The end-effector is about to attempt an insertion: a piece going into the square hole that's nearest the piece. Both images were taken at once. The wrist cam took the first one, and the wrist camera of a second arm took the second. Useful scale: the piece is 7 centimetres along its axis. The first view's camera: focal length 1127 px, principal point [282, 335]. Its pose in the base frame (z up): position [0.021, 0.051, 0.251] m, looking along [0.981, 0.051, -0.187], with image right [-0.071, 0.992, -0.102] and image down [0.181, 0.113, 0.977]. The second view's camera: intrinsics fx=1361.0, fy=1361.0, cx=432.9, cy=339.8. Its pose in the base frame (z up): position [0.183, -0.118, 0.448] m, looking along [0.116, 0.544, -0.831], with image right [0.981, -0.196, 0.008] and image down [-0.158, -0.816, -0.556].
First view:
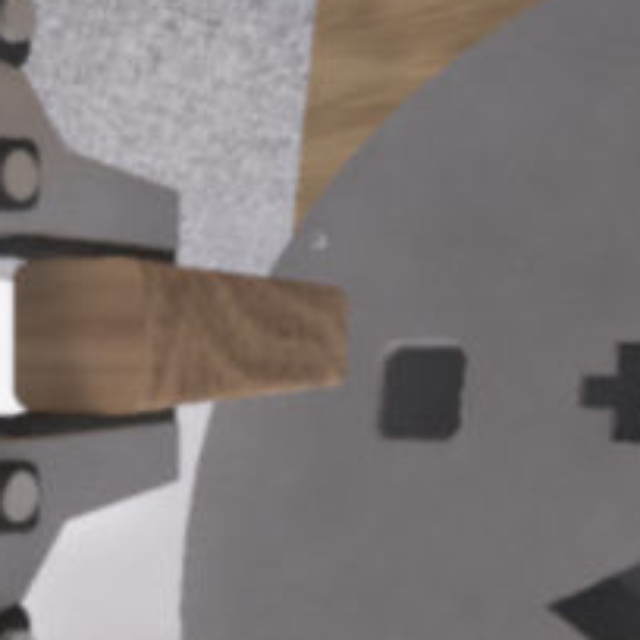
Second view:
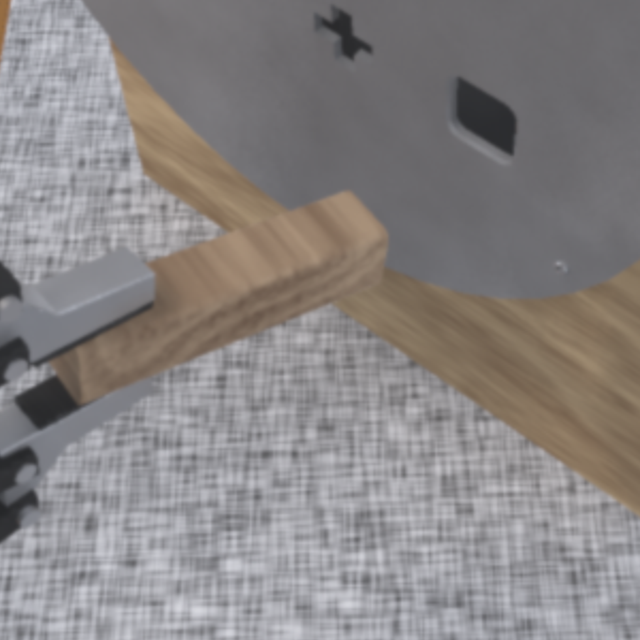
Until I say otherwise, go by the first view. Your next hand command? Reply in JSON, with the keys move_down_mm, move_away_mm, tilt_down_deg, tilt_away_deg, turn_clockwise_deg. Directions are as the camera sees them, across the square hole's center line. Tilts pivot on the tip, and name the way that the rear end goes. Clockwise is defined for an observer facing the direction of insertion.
{"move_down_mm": 1.8, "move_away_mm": -0.7, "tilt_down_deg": -7, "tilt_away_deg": 18, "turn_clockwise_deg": 0}
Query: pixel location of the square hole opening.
[418, 390]
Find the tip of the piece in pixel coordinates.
[298, 335]
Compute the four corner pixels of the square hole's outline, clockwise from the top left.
[381, 345], [464, 342], [457, 438], [374, 435]
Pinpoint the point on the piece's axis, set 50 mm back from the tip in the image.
[161, 335]
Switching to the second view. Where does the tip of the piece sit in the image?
[362, 237]
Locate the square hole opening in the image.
[480, 121]
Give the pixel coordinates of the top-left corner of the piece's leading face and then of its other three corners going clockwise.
[345, 185], [390, 233], [379, 288], [337, 241]
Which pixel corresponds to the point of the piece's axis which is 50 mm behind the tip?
[155, 316]
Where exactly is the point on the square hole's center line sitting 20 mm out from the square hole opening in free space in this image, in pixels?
[425, 172]
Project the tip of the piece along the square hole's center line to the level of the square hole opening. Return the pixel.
[480, 127]
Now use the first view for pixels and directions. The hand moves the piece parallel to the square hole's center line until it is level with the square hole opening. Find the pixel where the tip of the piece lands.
[418, 380]
